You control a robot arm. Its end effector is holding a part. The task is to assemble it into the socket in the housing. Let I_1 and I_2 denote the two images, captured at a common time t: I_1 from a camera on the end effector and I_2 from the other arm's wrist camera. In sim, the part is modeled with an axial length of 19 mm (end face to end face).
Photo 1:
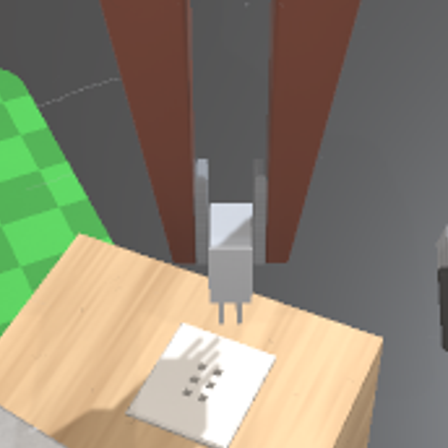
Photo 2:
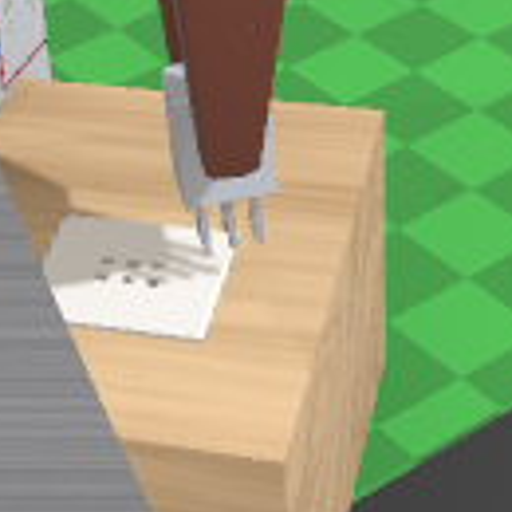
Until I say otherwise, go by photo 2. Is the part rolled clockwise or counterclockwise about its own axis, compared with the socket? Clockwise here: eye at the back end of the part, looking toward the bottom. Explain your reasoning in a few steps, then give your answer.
Across its bottom, its midline runs from (200,244) to (261,232)
Matched to the socket, that would run from (201,235) to (261,241)
So it's rolled about 25° counterclockwise
Final answer: counterclockwise
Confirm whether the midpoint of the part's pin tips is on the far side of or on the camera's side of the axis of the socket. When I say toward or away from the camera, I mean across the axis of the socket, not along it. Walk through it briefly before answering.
Photo 2: bottom at (230,238), socket at (130,270)
Photo 1: bottom at (230,309), socket at (202,382)
Let g be the gap along the axis, d the offset away from photo 2's camera, and s the offset to the right in photo 2
s ≈ 9.9 mm
In photo 2 it looks 2.1 mm out along the axis: 0.77 g + 0.64 d - 0.02 s = 2.1
In photo 1 it looks 4.5 mm across the axis (right is positive): -0.99 d + 0.17 s = 4.5
Solving: g = 5.3 mm, d = -2.8 mm
Final answer: camera's side
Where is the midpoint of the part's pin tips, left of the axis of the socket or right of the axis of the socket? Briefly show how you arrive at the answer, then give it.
Bottom at (230,238), socket at (130,270)
Gap along the axis ≈ 5.4 mm
Pushed straight in, it lands at (233,281)
Its miss has a component of 102.1 px right
Scale that way ≈ 10.29 px/mm
Offset = 102.1 / 10.29 = 9.9 mm
Final answer: right
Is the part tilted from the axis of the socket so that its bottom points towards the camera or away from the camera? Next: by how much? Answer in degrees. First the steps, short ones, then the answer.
If it were straight, the part would be seen about 51° from end-on
It's seen about 51° from end-on
Its back end leans 51 - 51 = 0°
Final answer: 0°
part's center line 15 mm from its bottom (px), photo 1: (230,243)
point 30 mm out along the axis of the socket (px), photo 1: (198,243)
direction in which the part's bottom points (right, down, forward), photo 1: [-0.02, 0.67, 0.74]
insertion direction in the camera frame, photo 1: [-0.02, 0.69, 0.72]
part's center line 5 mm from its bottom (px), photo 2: (226,197)
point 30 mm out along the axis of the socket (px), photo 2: (104,13)
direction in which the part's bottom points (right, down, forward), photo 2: [0.15, 0.81, 0.57]
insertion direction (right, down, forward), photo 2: [0.12, 0.82, 0.57]
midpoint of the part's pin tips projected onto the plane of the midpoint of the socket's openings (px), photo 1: (230,331)
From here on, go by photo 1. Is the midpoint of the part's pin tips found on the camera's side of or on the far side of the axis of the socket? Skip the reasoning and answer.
far side
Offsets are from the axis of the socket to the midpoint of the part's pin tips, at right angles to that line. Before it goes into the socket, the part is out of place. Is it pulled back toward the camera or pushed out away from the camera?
Pushed out
